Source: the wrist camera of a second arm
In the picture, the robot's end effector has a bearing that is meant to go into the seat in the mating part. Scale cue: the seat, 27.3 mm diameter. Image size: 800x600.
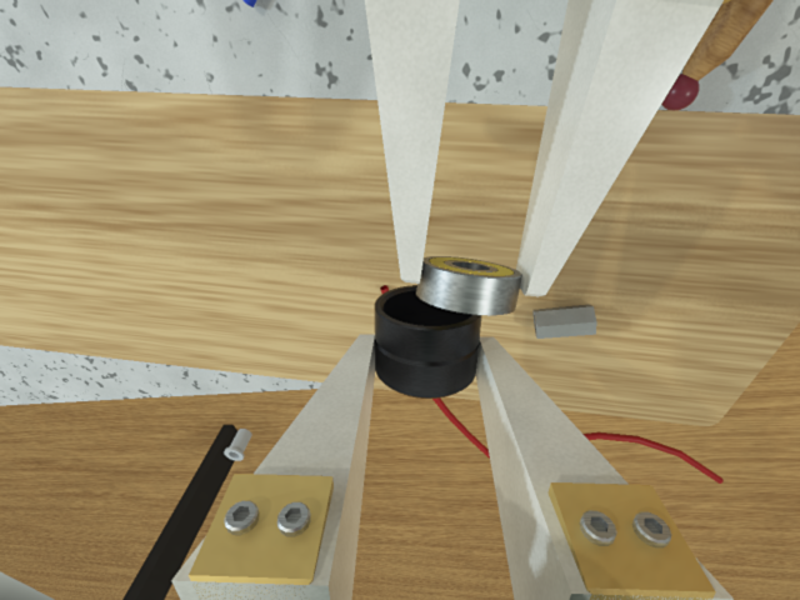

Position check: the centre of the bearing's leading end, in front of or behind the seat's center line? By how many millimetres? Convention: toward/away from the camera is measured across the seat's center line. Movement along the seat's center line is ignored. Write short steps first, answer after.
Leading end at [465, 299], seat at [428, 304]
Gap along the axis ≈ 6.9 mm
Pushed straight in, it lands at [463, 322]
Its miss has a component of 15.8 px toward the viewer
Scale that way ≈ 1.47 px/mm
Offset = 15.8 / 1.47 = 10.7 mm
Answer: in front, 10.7 mm
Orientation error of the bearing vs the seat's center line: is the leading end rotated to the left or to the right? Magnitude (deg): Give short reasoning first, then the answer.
Leading end at [465, 299]
10 mm back along its center line: [471, 263]
If it were straight, that would be at [468, 264]
The difference has a component of 3.3 px to the right
At about 3.87 px/mm, that's 3.3 / 3.87 = 0.9 mm
Its back end leans asin(0.9 / 10) = 5° that way, so its leading end points to the left
Answer: left, 5°
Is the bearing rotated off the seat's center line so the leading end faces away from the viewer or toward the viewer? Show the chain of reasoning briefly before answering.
Leading end at [465, 299]
10 mm back along its center line: [471, 263]
If it were straight, that would be at [468, 264]
The difference has a component of 1.9 px away from the viewer
At about 1.21 px/mm, that's 1.9 / 1.21 = 1.6 mm
Its back end leans asin(1.6 / 10) = 9° that way, so its leading end points toward the viewer
Answer: toward
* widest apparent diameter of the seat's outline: 90 px
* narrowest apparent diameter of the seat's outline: 37 px
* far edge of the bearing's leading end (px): [463, 288]
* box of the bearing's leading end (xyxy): [416, 286, 515, 315]
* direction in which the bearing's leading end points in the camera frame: [-0.12, 0.96, 0.27]
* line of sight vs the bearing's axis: 76°
